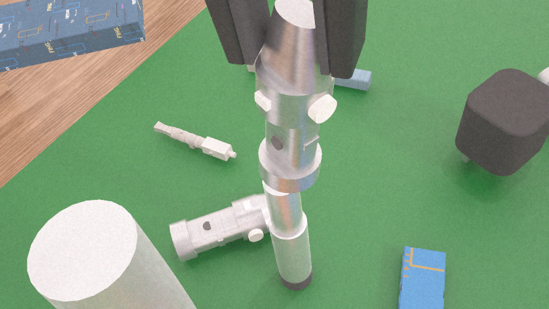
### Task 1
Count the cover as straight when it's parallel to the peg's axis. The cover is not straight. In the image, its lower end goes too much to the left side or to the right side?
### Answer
left

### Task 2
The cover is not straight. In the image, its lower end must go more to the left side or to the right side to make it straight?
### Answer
right

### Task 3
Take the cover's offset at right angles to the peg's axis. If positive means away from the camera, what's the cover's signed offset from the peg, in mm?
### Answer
-6.7 mm

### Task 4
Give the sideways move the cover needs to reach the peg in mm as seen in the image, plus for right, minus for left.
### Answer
-4.0 mm
